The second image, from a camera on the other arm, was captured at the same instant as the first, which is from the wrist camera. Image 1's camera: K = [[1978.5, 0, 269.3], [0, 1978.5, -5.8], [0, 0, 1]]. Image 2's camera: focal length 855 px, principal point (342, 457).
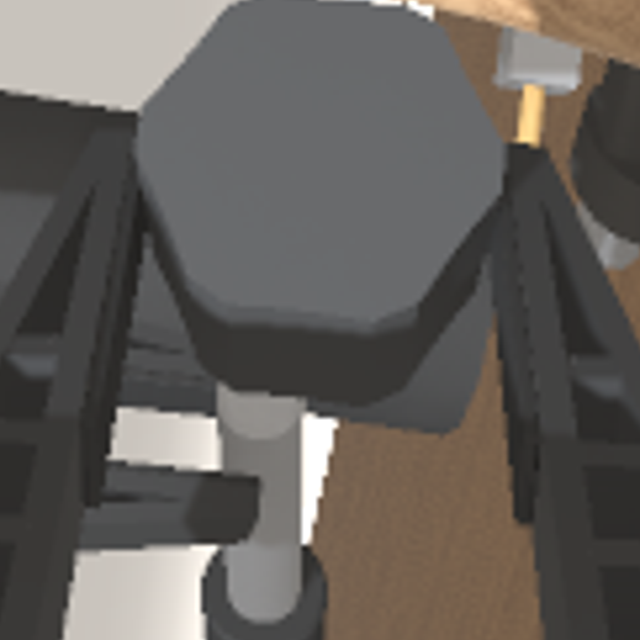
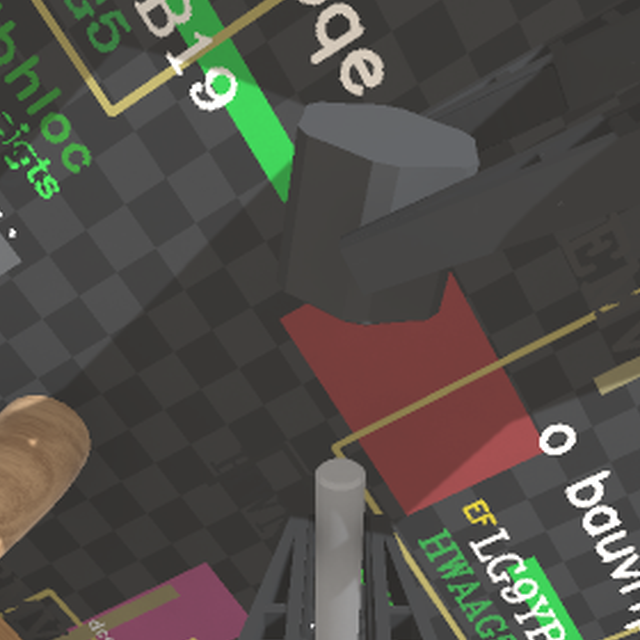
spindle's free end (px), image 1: (260, 392)
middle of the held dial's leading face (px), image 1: (315, 254)
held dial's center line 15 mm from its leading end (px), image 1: (318, 183)
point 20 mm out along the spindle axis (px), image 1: (259, 291)
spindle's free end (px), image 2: (340, 470)
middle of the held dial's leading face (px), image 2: (359, 283)
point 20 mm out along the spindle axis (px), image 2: (343, 364)
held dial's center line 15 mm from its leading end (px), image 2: (380, 181)
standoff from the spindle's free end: 30.7 mm
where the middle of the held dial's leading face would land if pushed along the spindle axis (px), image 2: (353, 453)
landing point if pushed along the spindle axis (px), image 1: (310, 416)
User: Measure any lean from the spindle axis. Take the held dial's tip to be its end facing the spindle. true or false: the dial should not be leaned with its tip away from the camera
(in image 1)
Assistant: true
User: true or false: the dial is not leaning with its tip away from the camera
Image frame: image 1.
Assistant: false
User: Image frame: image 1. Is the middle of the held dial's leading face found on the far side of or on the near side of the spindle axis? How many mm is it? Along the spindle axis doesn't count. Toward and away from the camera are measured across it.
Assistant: 2.3 mm to the near side
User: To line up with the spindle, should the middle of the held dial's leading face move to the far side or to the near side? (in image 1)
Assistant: far side
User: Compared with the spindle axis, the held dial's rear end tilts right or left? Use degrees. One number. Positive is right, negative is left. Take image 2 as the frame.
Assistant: 9
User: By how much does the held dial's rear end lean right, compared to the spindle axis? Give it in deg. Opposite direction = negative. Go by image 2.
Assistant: 9
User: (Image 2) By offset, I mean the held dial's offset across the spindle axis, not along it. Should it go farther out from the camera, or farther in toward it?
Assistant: Farther in toward the camera, 4.6 mm.
